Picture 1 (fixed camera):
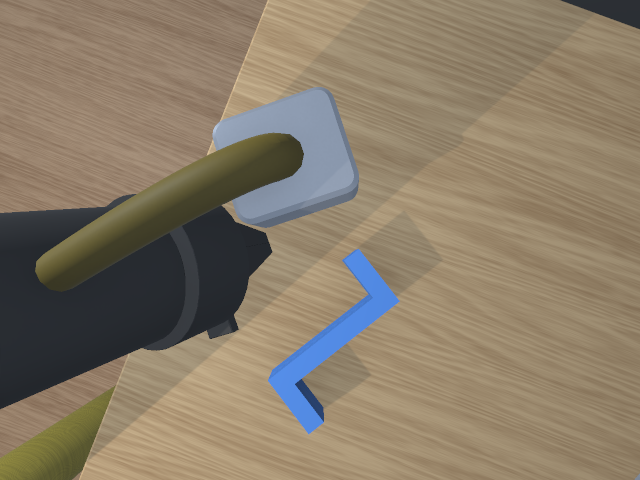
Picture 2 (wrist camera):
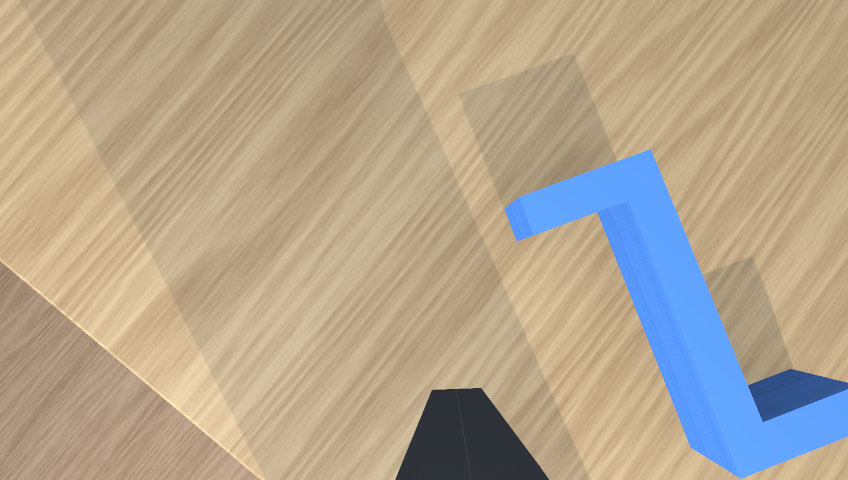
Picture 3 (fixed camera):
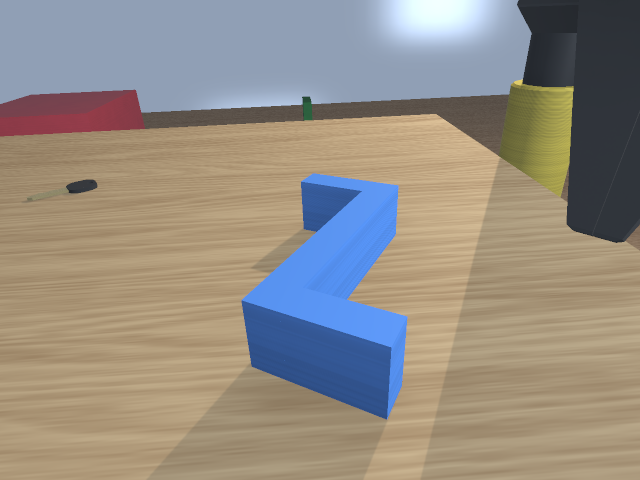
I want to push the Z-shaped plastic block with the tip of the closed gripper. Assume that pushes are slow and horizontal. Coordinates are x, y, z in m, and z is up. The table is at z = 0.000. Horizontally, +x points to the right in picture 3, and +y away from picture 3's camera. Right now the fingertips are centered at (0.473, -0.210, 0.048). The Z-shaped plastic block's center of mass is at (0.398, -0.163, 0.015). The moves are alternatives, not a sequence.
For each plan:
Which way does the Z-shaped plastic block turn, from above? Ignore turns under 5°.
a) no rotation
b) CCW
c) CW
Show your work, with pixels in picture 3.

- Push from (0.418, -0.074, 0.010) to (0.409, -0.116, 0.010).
Center of mass: (338, 258)
Path: (365, 191) to (355, 220)
The line of the push goes through the center of mass.
That leaves almost no lever to turn it.
Answer: a

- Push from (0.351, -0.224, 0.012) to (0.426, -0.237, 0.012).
Center of mass: (338, 258)
Path: (197, 370) to (446, 396)
Looking along the push, its line passes 0.068 m right of the center of mass.
Pushing on the right turns it counterclockwise.
Answer: b

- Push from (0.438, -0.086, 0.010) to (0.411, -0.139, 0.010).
Center of mass: (338, 258)
Path: (400, 196) to (363, 240)
The line of the push goes through the center of mass.
That leaves almost no lever to turn it.
Answer: a

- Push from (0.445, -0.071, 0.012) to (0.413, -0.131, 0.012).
Center of mass: (338, 258)
Path: (406, 185) to (366, 229)
Looking along the push, its line passes 0.001 m right of the center of mass.
That leaves almost no lever to turn it.
Answer: a

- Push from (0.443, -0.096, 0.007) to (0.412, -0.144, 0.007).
Center of mass: (338, 258)
Path: (412, 207) to (365, 249)
Looking along the push, its line passes 0.001 m left of the center of mass.
That leaves almost no lever to turn it.
Answer: a
